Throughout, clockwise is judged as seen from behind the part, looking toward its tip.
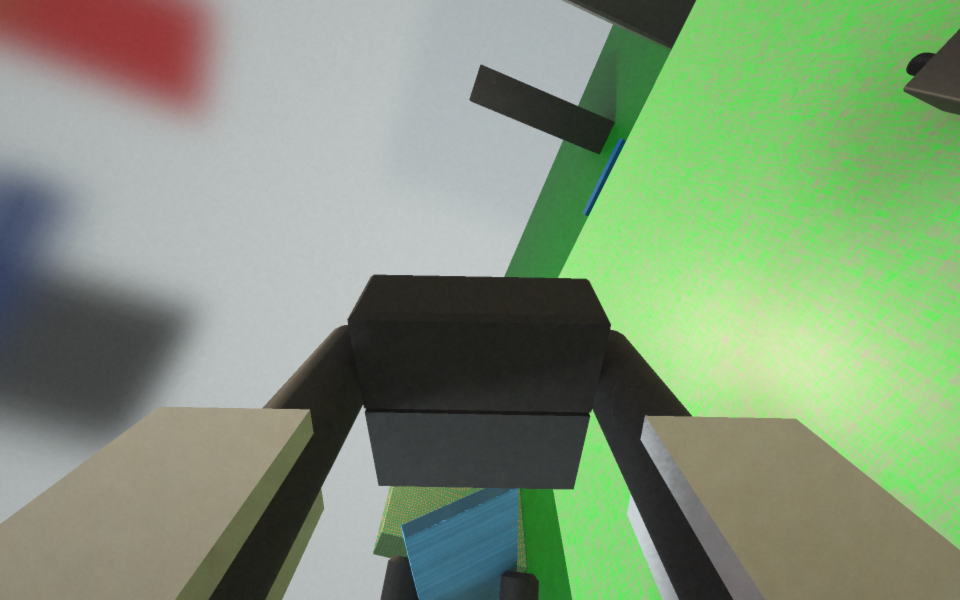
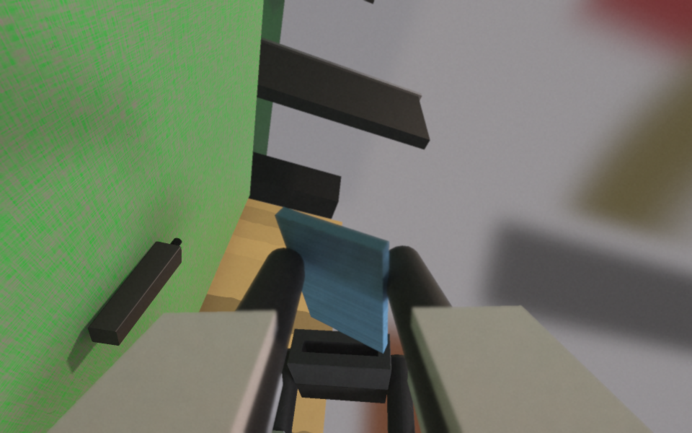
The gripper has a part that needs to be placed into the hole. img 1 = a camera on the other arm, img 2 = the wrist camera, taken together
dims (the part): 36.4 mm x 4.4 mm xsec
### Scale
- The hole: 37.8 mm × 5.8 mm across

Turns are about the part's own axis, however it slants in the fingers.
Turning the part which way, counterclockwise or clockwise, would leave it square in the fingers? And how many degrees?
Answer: Counterclockwise, 30°
